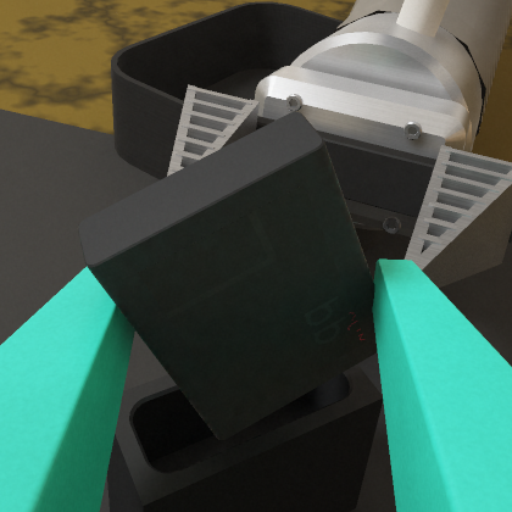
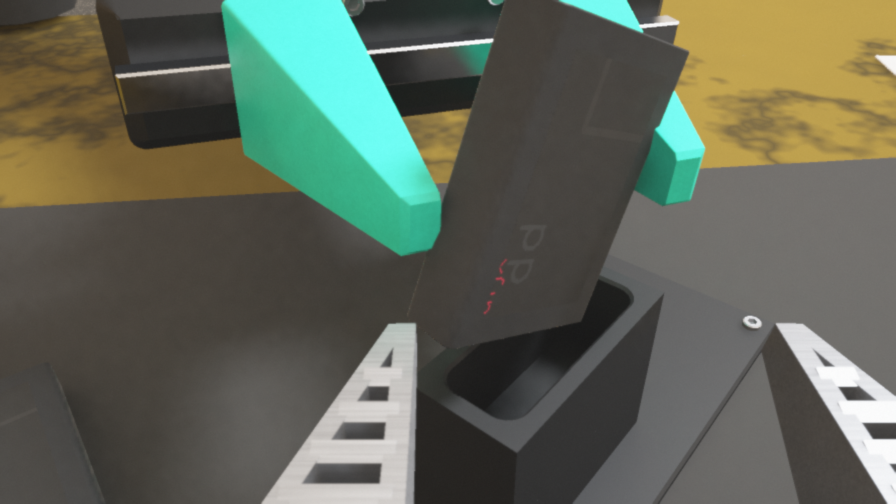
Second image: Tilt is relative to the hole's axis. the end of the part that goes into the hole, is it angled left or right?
left

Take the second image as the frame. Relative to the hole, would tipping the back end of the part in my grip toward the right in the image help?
No

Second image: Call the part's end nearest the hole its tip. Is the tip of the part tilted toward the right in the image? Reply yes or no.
no

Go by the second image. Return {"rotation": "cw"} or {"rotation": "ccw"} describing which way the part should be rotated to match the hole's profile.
{"rotation": "ccw"}

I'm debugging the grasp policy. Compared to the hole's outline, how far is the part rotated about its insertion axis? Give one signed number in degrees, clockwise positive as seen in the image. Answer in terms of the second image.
7°

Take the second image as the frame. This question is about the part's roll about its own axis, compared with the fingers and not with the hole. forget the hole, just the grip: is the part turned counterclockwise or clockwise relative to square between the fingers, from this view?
counterclockwise

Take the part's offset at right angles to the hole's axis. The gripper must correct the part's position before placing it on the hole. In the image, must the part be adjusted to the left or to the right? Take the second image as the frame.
To the right

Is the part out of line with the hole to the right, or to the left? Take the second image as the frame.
left

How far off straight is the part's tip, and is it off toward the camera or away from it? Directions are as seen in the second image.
18°, toward the camera

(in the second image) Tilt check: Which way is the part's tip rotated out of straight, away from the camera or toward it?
The tip is rotated 18° toward the camera.

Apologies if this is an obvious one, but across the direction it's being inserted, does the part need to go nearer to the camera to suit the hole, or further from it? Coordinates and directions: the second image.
further

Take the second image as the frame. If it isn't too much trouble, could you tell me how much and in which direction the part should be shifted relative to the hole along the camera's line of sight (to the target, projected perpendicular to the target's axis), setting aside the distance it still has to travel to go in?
5.6 mm away from the camera

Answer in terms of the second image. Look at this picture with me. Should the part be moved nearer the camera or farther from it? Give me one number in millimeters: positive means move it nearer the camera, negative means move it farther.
-5.6 mm
